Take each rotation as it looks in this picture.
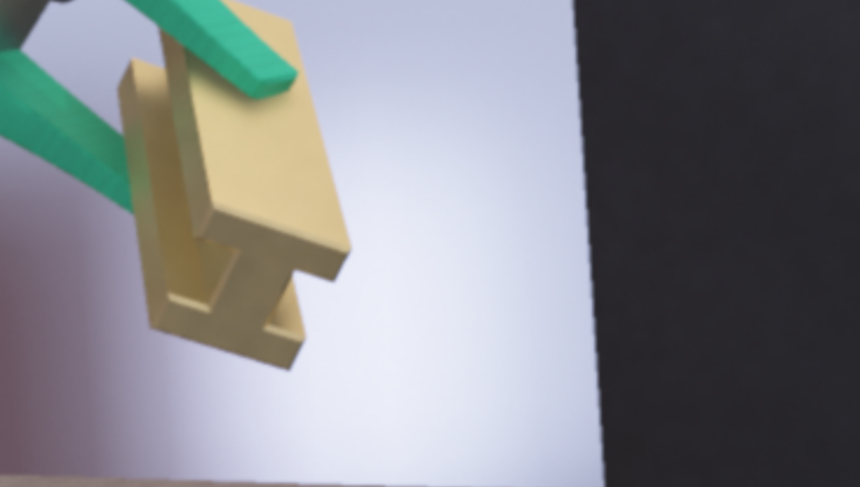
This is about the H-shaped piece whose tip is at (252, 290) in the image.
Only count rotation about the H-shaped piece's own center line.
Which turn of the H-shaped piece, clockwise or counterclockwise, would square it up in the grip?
clockwise
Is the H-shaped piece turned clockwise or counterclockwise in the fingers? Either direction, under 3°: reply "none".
counterclockwise
